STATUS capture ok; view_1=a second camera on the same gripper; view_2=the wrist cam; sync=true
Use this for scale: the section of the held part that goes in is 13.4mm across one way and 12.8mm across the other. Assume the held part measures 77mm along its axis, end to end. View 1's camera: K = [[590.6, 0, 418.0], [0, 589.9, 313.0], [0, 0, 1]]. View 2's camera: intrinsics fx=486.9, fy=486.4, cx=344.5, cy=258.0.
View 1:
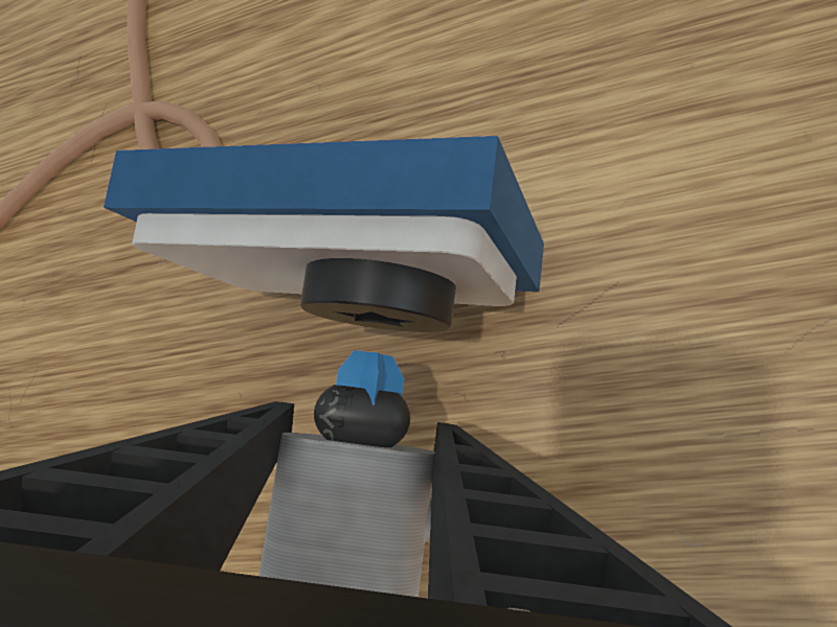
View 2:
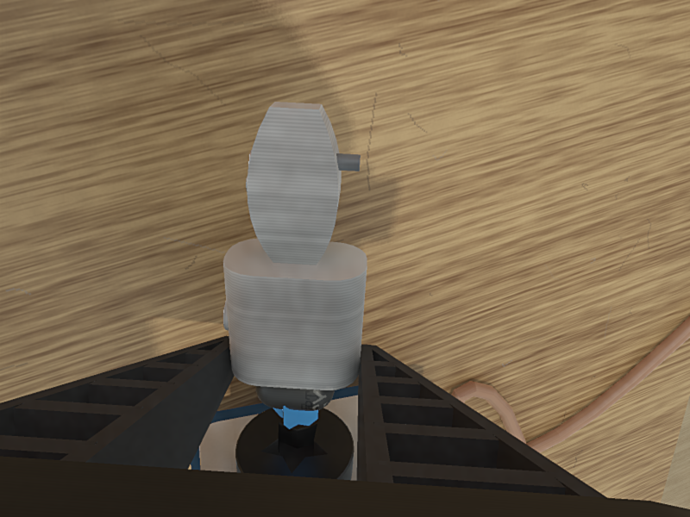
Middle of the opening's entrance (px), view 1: [375, 318]
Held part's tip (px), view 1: [372, 353]
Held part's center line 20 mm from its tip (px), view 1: [357, 454]
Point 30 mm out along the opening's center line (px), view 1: [354, 473]
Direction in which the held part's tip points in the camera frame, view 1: [0.13, -0.98, 0.16]
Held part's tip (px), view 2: [296, 417]
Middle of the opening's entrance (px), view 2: [295, 444]
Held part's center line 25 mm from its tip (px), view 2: [296, 337]
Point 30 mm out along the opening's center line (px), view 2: [295, 349]
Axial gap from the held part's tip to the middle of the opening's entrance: 6.7 mm
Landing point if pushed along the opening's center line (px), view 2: [296, 436]
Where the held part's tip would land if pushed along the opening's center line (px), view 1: [376, 320]
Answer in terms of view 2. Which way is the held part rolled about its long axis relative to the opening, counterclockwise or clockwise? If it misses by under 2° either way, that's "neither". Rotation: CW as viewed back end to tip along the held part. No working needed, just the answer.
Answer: Clockwise
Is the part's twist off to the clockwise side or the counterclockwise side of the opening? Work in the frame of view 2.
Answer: clockwise
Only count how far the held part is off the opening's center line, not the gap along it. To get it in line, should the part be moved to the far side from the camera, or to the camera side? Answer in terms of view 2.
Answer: To the camera side, 2.5 mm.
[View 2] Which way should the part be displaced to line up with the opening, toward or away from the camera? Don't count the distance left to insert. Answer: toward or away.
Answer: toward
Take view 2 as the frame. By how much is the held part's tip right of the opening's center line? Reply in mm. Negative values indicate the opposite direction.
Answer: 0.3
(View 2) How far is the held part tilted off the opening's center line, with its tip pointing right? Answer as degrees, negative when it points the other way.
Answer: 0.0
